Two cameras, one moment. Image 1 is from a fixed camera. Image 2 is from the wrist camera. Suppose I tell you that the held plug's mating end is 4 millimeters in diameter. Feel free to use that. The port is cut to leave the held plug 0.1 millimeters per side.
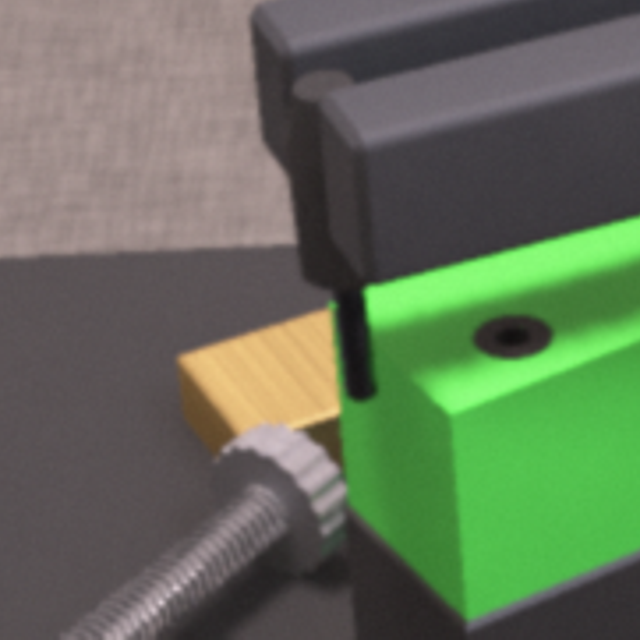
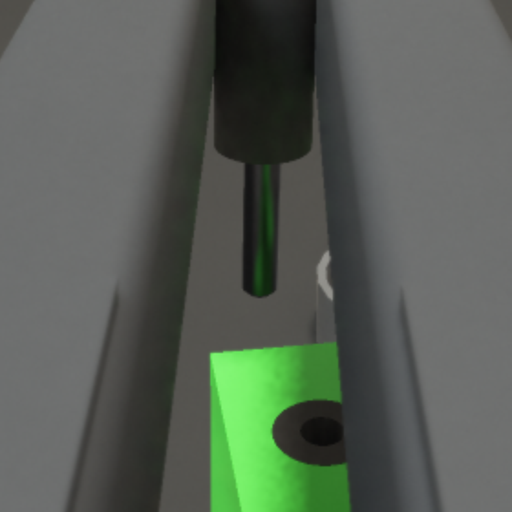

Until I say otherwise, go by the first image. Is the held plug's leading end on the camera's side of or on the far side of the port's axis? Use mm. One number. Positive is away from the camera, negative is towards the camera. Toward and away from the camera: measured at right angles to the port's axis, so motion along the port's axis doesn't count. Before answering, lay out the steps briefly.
The first image: tip at [362, 395], port at [513, 337]
The second image: tip at [259, 291], port at [322, 431]
Let g be the gap along the axis, d the offset away from the first image's camera, and s the offset to the right in the first image
s ≈ -18.3 mm
In the first image it looks -5.7 mm out along the axis: 0.83 g + 0.56 d + 0.01 s = -5.7
In the second image it looks -7.5 mm across the axis (right is positive): 0.96 d - 0.27 s = -7.5
Solving: g = 2.1 mm, d = -13.0 mm
Final answer: -13.0

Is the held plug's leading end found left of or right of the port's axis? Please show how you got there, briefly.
Tip at [362, 395], port at [513, 337]
Gap along the axis ≈ 2.1 mm
Pushed straight in, it lands at [363, 410]
Its miss has a component of 155.3 px left
Scale that way ≈ 8.48 px/mm
Offset = 155.3 / 8.48 = 18.3 mm
Final answer: left

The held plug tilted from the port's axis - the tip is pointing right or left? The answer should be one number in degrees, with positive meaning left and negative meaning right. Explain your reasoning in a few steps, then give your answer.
Tip at [362, 395]
30 mm back along its center line: [334, 176]
If it were straight, that would be at [341, 175]
The difference has a component of 7.1 px left
At about 8.8 px/mm, that's 7.1 / 8.8 = 0.8 mm
Its upper end leans asin(0.8 / 30) = 2° that way, so its tip points right
Final answer: -2
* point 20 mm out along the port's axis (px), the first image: [502, 194]
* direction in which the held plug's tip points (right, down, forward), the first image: [0.13, 0.90, 0.41]
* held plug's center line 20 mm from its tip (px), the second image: [263, 126]
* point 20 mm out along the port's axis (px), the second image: [328, 249]
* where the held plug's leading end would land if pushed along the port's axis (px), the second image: [259, 307]
